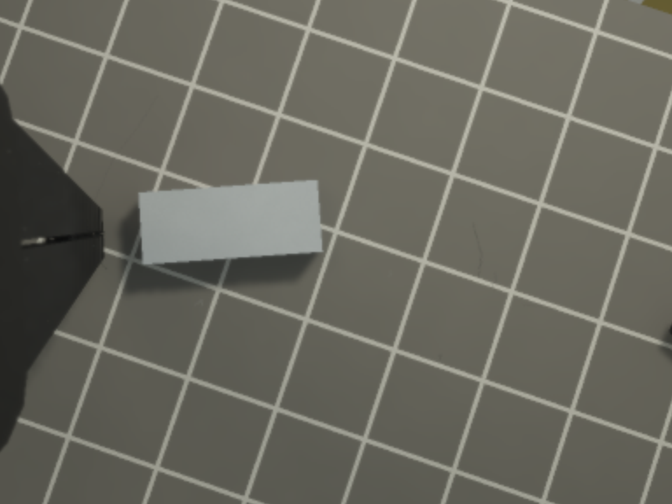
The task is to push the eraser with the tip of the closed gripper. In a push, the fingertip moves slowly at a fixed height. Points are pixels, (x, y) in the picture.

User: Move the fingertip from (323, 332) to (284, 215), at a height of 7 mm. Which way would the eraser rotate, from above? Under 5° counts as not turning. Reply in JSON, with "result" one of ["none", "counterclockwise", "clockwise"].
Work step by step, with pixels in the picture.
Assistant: In the picture, it goes mostly up.
The center of mass is at (231, 221).
The push's line passes right of the center of mass.
Pushing up, right of the center of mass, turns it counterclockwise.
Answer: {"result": "counterclockwise"}
